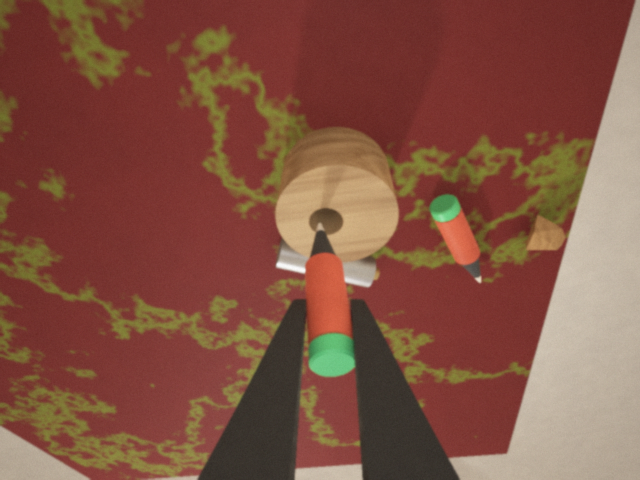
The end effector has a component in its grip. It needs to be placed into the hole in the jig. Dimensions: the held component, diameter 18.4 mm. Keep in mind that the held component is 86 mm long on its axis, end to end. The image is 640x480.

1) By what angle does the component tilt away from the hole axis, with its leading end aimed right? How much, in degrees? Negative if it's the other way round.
-4
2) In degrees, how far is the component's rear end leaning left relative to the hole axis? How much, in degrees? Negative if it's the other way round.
-4
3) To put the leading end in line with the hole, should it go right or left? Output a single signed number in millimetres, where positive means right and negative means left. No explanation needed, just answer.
+3.5
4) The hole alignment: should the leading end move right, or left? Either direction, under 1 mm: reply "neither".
Right
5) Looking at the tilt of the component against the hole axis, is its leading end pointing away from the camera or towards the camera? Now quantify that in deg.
0°
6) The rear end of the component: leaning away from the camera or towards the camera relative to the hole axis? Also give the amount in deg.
0°
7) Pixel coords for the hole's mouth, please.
[326, 222]
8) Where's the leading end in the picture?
[319, 224]
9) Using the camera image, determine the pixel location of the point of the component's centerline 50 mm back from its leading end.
[326, 293]
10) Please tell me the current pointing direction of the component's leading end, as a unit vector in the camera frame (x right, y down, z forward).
[-0.08, -0.63, 0.77]
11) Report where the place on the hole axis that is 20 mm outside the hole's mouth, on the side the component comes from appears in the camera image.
[325, 246]
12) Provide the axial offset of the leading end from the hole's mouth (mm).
1.8 mm
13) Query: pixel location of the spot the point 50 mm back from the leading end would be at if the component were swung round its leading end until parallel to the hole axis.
[317, 293]
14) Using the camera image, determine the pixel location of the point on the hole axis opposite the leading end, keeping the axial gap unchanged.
[326, 224]
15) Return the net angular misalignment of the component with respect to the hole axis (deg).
4°
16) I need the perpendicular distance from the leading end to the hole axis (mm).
3.5 mm
